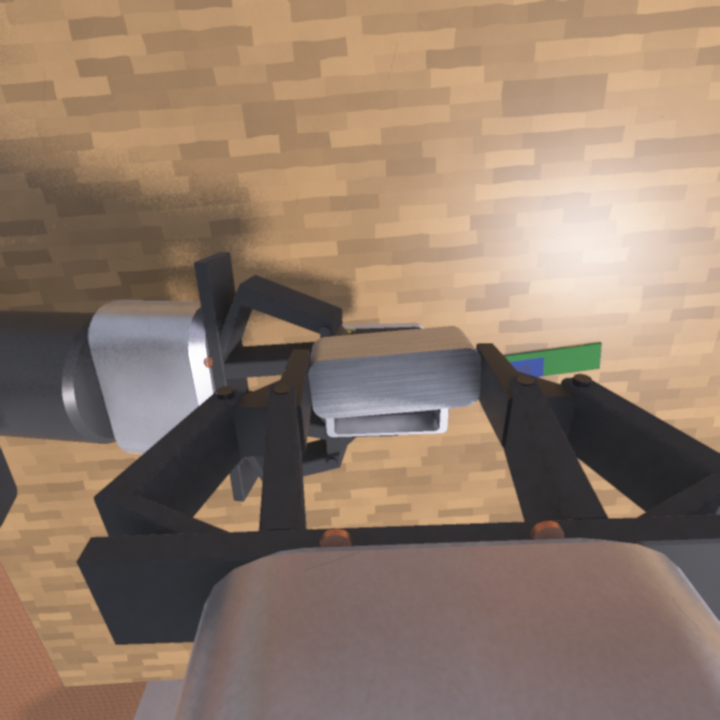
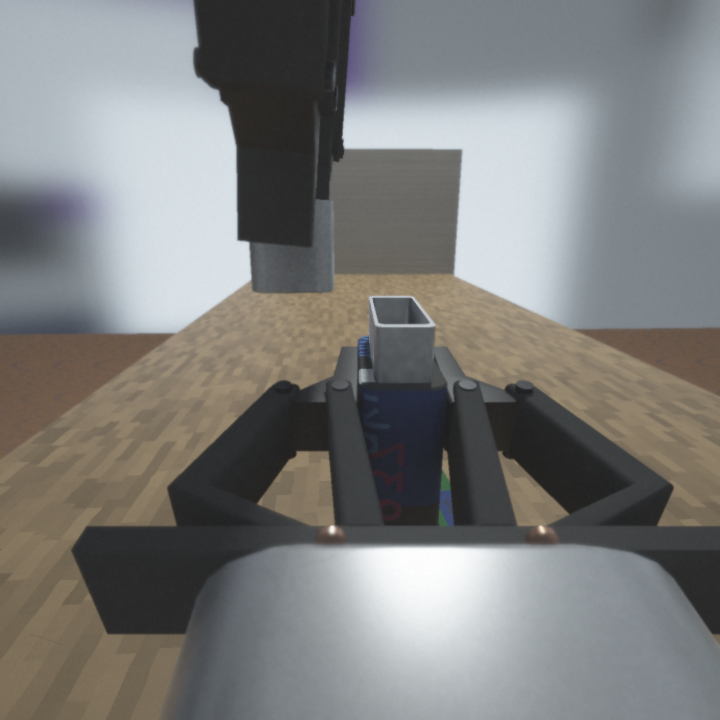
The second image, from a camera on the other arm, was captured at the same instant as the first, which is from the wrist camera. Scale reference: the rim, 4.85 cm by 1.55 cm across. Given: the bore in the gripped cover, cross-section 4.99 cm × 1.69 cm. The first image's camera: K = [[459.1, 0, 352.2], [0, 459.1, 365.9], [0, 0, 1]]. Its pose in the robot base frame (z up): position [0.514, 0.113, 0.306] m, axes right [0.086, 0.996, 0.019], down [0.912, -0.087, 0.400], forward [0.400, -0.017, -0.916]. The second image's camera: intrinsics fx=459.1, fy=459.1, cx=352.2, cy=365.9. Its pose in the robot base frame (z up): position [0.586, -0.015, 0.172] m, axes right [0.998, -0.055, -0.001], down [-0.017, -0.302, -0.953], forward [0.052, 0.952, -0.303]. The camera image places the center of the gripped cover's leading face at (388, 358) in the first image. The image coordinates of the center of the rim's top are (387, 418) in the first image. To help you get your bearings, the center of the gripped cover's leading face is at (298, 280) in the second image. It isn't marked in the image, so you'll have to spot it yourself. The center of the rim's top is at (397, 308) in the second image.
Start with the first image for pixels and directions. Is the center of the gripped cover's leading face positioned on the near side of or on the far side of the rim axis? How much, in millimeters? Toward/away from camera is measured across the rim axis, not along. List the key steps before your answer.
The first image: leading end at (388, 358), rim at (387, 418)
The second image: leading end at (298, 280), rim at (397, 308)
Let g be the gap along the axis, d the offset away from the first image's camera, and s the offset to the right in the first image
s ≈ 4.9 mm
In the first image it looks -20.8 mm out along the axis: 0.51 g + 0.86 d - 0.02 s = -20.8
In the second image it looks 7.8 mm out along the axis: 0.98 g + 0.05 d + 0.18 s = 7.8
Solving: g = 8.5 mm, d = -29.1 mm
Final answer: near side, 29.1 mm

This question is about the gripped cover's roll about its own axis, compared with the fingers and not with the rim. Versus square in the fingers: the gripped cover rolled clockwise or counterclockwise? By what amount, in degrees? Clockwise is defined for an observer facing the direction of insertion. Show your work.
Across its leading end, its midline runs from (314, 365) to (463, 351)
Square in the fingers, that would run from (313, 361) to (463, 355)
So it's rolled about 3° counterclockwise
Final answer: counterclockwise, 3°

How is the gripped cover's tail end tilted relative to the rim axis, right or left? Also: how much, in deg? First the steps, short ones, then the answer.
Leading end at (388, 358)
20 mm back along its center line: (395, 382)
If it were straight, that would be at (394, 382)
The difference has a component of 0.6 px right
At about 3.17 px/mm, that's 0.6 / 3.17 = 0.2 mm
Its tail end leans asin(0.2 / 20) = 1° that way, so its leading end points left
Final answer: right, 1°

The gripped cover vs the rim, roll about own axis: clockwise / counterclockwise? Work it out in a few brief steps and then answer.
Across its leading end, its midline runs from (314, 365) to (463, 351)
Matched to the rim, that would run from (313, 361) to (463, 355)
So it's rolled about 3° counterclockwise
Final answer: counterclockwise

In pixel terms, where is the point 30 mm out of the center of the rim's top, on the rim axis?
(394, 463)

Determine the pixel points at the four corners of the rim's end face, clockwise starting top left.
(325, 403), (448, 399), (446, 432), (327, 437)

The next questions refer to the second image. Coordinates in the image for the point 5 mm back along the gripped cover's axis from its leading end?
(297, 263)

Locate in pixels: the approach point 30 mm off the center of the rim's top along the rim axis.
(400, 203)

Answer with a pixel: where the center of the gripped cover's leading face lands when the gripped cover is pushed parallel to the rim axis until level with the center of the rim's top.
(299, 308)

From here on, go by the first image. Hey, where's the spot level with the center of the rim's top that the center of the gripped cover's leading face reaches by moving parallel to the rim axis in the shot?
(386, 349)
